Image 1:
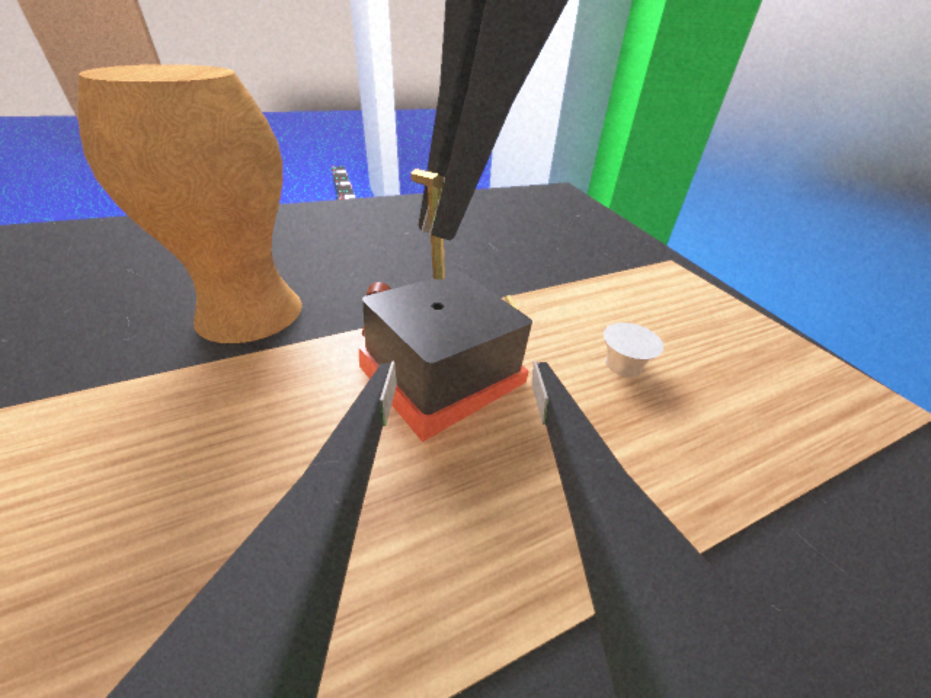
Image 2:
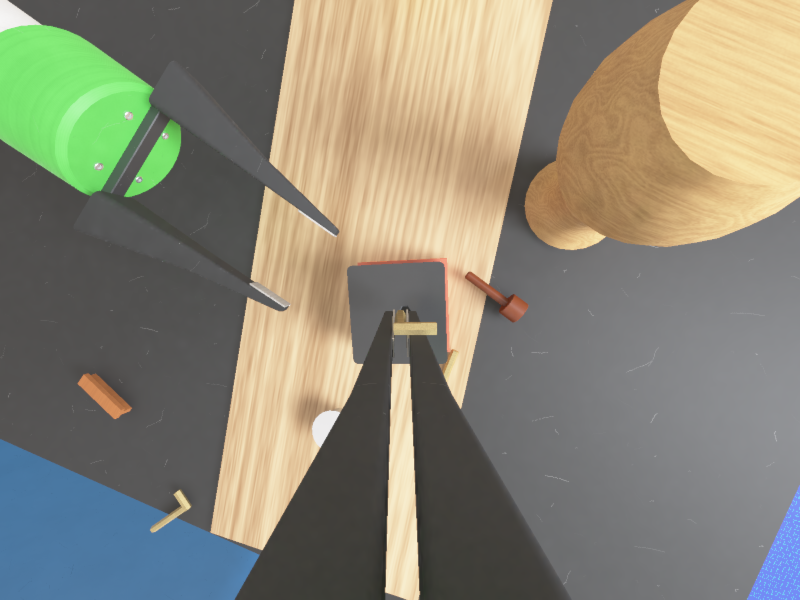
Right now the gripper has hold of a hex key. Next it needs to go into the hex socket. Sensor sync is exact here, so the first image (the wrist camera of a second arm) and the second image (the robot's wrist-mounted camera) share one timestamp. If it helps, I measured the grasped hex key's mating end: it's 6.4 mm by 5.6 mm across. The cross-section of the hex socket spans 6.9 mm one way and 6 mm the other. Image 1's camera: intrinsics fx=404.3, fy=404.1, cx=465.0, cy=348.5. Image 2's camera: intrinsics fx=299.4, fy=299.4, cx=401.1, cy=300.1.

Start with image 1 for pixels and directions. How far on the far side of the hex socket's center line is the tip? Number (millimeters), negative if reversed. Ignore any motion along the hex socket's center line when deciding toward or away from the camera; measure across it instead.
-0.9

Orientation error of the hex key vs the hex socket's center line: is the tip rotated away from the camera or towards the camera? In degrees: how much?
Towards, 6 degrees

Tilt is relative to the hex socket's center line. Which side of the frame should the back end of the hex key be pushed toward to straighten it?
Right

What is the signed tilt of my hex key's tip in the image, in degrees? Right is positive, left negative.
6°
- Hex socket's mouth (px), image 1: (437,306)
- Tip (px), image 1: (439,278)
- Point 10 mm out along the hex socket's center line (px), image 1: (438,290)
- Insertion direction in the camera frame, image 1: [-0.10, 0.79, 0.60]
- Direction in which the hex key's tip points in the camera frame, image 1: [0.01, 0.85, 0.53]
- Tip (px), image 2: (400,314)
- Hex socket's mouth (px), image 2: (405,310)
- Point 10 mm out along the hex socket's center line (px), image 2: (403,313)
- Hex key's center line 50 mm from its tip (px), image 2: (400,329)
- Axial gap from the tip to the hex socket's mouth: 17.6 mm
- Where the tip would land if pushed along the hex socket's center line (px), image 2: (404,309)
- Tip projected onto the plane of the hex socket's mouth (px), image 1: (437,306)

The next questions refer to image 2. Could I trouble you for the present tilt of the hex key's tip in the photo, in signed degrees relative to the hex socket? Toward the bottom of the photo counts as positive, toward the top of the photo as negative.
+2°
